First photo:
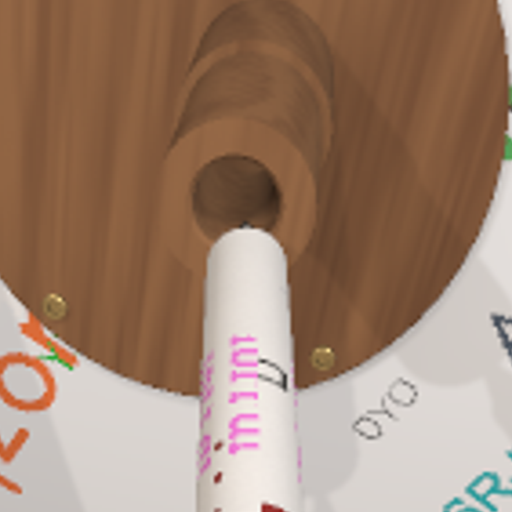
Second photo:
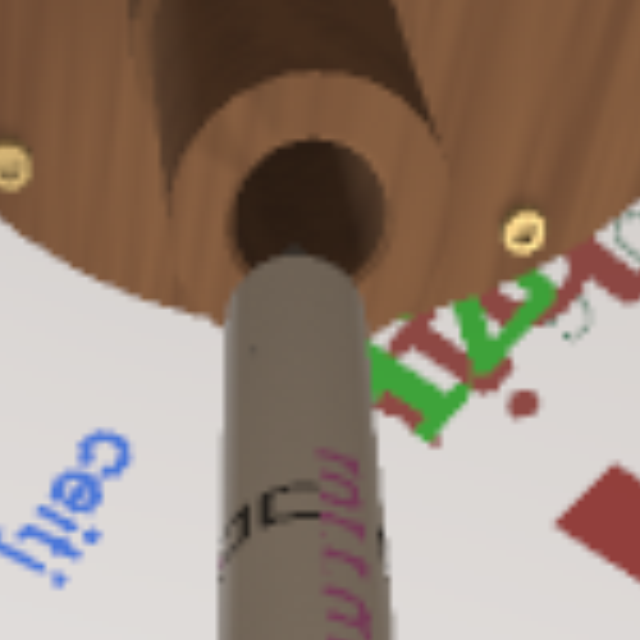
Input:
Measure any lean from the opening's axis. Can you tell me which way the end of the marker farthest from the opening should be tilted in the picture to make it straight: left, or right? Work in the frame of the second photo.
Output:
Right

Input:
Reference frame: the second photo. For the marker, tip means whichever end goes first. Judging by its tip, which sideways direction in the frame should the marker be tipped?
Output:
Left

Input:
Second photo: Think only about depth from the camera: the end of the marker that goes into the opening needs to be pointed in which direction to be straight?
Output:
Toward the camera

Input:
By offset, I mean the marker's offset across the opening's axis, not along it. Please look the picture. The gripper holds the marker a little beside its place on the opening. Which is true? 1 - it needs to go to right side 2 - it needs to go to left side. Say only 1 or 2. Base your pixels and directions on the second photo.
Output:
1

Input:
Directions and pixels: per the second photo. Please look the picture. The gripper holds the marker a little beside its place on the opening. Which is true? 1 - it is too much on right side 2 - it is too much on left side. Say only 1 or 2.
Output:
2

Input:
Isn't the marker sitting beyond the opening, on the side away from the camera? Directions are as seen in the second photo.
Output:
No

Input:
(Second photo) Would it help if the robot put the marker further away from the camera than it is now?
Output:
Yes

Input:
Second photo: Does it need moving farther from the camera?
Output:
Yes.
